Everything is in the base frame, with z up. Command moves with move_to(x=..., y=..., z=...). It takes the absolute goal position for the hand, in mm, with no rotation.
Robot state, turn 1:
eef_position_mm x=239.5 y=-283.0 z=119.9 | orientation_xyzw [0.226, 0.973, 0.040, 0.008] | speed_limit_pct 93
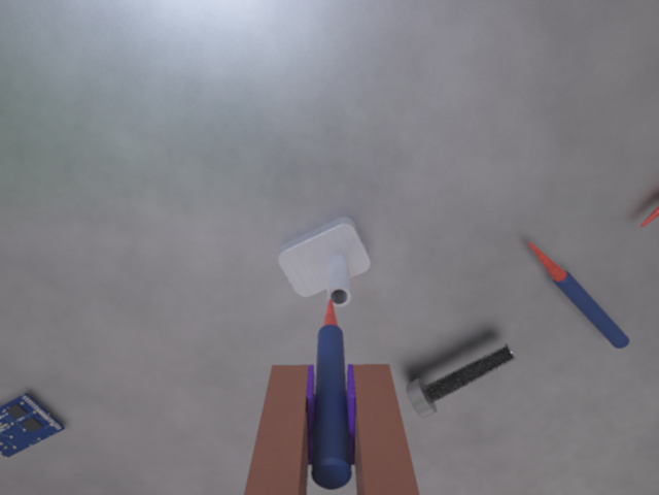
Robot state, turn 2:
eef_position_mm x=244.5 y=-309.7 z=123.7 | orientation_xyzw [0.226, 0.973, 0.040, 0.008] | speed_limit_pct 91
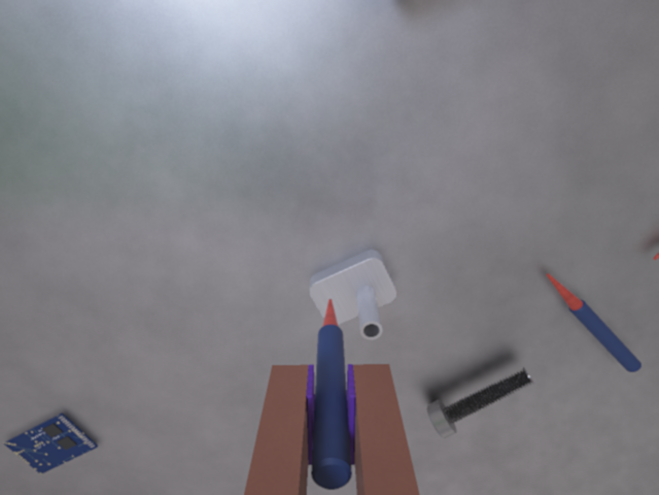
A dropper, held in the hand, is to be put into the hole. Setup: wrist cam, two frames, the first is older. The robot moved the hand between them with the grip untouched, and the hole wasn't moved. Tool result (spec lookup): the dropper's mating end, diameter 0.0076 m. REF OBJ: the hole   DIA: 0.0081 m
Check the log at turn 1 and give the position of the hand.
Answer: x=239.5 y=-283.0 z=119.9
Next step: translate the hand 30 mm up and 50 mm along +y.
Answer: move_to(x=244.5, y=-259.7, z=153.7)
